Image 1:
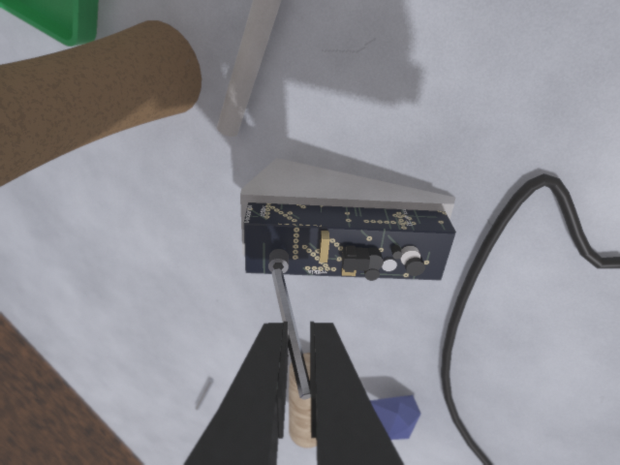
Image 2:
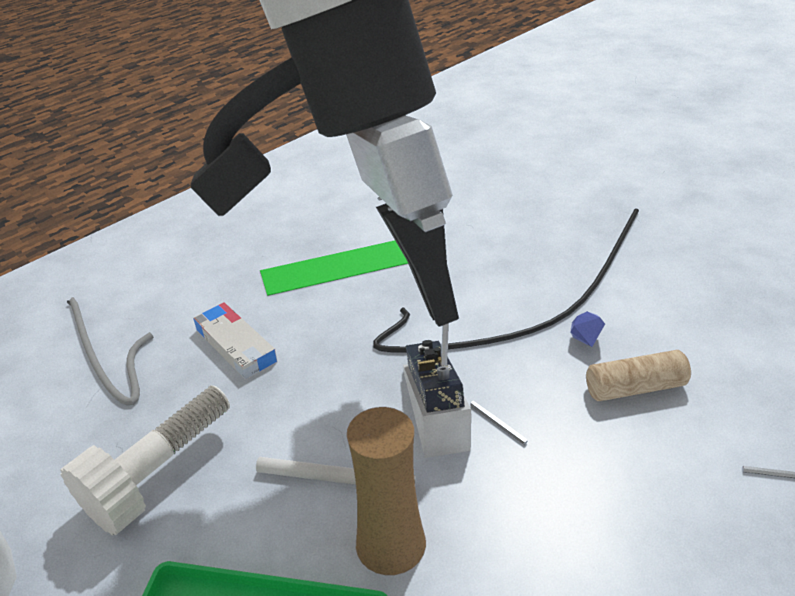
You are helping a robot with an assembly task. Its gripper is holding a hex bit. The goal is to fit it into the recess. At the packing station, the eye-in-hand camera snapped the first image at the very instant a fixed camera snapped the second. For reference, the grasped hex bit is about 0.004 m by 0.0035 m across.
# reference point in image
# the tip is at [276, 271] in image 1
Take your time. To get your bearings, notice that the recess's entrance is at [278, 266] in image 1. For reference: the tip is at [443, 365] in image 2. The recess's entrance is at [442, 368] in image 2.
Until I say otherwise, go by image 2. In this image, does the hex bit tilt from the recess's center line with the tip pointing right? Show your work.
Tip at [443, 365]
20 mm back along its center line: [445, 332]
If it were straight, that would be at [440, 334]
The difference has a component of 4.6 px right
At about 1.69 px/mm, that's 4.6 / 1.69 = 2.7 mm
Its rear end leans asin(2.7 / 20) = 8° that way, so its tip points left
Answer: No
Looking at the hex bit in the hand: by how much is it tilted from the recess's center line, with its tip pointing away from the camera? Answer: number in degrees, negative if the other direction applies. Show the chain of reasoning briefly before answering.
If it were straight, the hex bit would be seen about 67° from end-on
It's seen about 82° from end-on
Its rear end leans 82 - 67 = 15° farther from the camera, so its tip points closer to the camera
Answer: -15
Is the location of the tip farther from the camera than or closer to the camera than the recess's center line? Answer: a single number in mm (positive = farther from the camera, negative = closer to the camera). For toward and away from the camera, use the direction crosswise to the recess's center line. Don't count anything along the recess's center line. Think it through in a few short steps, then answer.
Image 2: tip at [443, 365], recess at [442, 368]
Image 1: tip at [276, 271], recess at [278, 266]
Let g be the gap along the axis, d the offset away from image 2's camera, and s the offset to the right in image 2
s ≈ 0.7 mm
In image 2 it looks 1.8 mm out along the axis: 0.92 g + 0.39 d = 1.8
In image 1 it looks -0.3 mm across the axis (right is positive): 0.99 d - 0.11 s = -0.3
Solving: g = 2.1 mm, d = -0.2 mm
Answer: -0.2
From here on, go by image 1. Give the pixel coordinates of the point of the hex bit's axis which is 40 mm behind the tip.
[301, 376]
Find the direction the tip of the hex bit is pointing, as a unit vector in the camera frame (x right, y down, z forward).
[-0.23, -0.69, 0.68]
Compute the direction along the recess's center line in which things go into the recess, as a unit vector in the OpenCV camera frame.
[-0.01, -0.57, 0.82]
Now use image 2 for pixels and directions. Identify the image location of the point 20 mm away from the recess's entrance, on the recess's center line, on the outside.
[439, 337]
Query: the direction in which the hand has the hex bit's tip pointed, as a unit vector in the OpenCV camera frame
[-0.04, 1.00, 0.05]
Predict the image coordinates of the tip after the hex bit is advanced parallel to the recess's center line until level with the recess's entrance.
[444, 368]
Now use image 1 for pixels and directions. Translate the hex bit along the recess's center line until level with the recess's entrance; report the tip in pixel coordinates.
[277, 268]
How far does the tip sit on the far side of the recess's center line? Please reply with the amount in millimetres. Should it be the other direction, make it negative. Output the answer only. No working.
0.7
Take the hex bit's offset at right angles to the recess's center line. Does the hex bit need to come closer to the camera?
Yes.
